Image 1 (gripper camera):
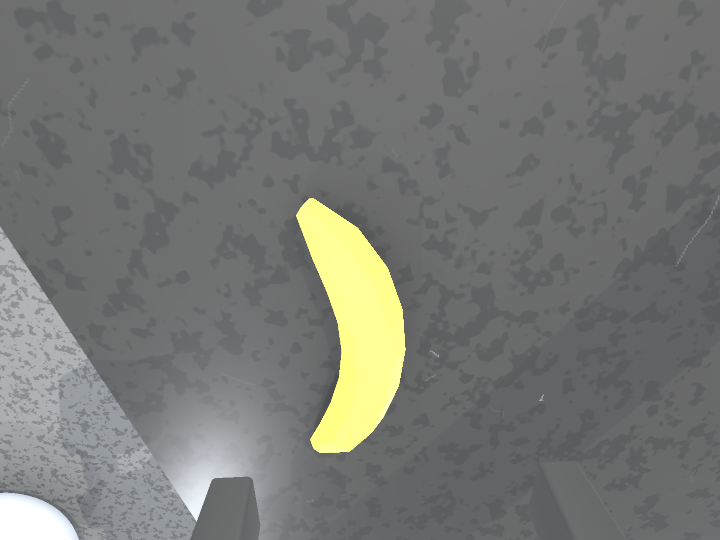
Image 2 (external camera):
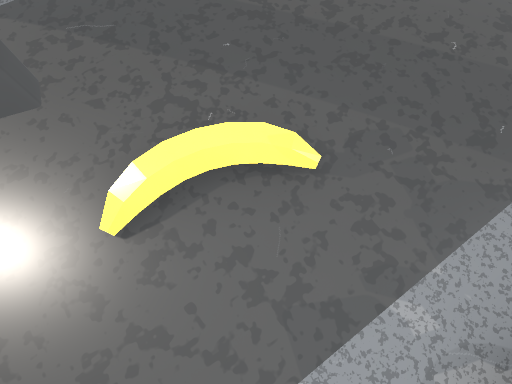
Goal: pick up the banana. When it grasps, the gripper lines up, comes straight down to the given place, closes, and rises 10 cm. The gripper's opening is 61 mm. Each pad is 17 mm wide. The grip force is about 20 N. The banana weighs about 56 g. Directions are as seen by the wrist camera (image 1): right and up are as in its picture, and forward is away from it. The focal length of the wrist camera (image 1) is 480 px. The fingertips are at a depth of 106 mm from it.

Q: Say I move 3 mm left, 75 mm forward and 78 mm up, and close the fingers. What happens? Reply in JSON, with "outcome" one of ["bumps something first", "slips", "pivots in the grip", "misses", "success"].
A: {"outcome": "misses"}
